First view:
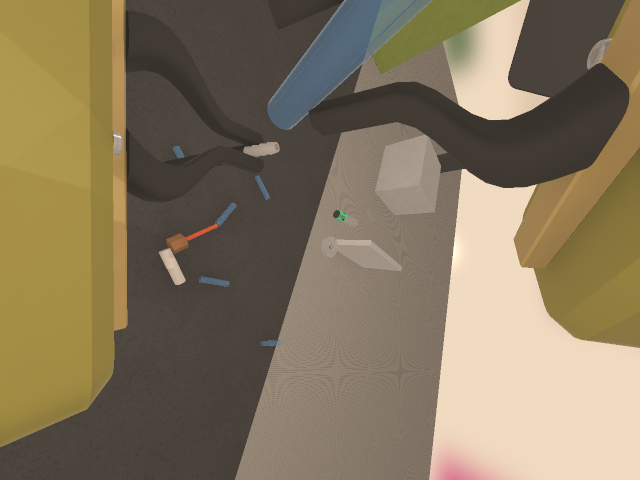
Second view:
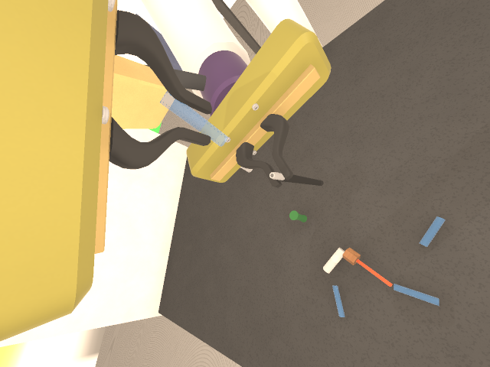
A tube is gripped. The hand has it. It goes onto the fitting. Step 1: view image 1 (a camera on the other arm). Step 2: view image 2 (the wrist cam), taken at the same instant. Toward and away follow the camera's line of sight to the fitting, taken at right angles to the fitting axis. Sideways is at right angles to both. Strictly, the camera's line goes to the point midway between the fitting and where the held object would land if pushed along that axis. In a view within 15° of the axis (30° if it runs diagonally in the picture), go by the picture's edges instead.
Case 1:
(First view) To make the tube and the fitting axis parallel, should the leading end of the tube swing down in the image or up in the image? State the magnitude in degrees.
16.1° up
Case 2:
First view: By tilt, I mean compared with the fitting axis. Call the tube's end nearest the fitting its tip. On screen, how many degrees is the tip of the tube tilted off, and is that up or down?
16.1°, down
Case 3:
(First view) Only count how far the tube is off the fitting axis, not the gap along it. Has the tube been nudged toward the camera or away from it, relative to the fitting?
Toward it
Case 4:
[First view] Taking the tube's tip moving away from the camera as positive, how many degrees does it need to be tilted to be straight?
-26.7°
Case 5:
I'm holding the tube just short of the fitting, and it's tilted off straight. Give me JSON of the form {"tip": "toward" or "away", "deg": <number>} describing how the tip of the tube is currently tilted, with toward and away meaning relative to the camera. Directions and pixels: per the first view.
{"tip": "away", "deg": 26.7}
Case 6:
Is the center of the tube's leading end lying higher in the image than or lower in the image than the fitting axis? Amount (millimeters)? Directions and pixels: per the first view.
8.7 mm higher
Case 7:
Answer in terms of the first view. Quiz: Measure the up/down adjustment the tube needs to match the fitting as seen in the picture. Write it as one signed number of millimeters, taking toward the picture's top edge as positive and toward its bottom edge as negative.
-8.7 mm
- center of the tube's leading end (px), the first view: [281, 114]
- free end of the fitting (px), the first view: [276, 147]
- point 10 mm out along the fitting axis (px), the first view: [298, 143]
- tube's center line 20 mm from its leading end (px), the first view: [330, 60]
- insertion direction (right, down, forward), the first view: [-0.91, -0.01, 0.41]
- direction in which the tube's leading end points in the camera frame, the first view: [-0.57, 0.03, 0.82]
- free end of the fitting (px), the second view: [272, 175]
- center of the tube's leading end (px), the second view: [223, 141]
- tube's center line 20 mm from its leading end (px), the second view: [196, 121]
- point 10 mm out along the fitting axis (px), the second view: [264, 174]
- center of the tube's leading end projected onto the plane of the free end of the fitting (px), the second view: [245, 148]
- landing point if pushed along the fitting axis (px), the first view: [217, 130]
